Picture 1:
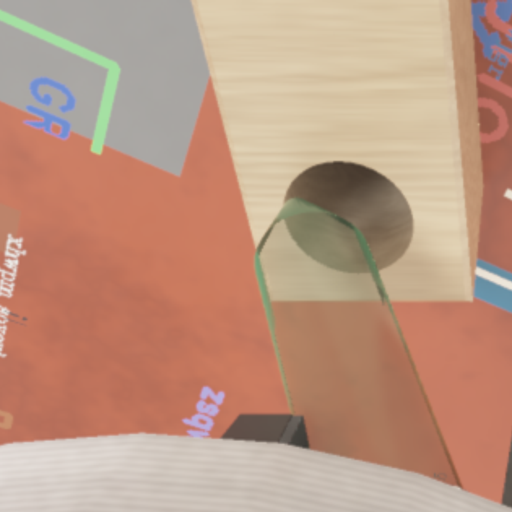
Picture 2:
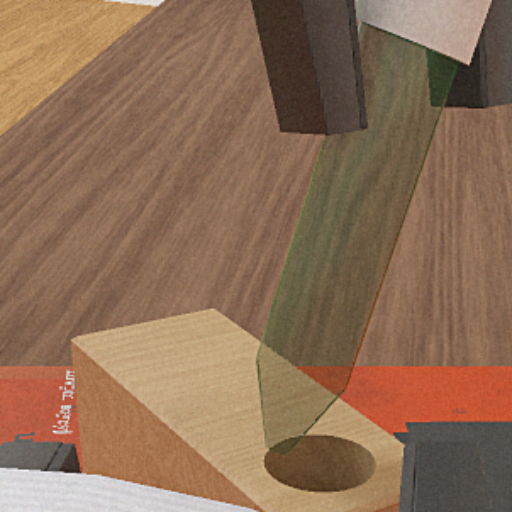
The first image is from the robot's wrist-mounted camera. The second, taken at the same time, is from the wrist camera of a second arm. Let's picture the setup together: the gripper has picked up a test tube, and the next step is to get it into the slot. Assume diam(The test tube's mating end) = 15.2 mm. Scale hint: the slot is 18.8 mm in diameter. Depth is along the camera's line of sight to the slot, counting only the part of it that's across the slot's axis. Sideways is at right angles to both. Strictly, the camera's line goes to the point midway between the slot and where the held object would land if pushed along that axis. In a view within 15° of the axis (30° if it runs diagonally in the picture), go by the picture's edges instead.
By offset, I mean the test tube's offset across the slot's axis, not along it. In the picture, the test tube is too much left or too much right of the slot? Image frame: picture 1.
Too much left

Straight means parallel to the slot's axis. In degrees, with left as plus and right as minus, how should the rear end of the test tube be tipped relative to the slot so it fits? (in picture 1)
+18°

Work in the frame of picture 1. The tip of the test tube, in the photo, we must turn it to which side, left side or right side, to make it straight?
right
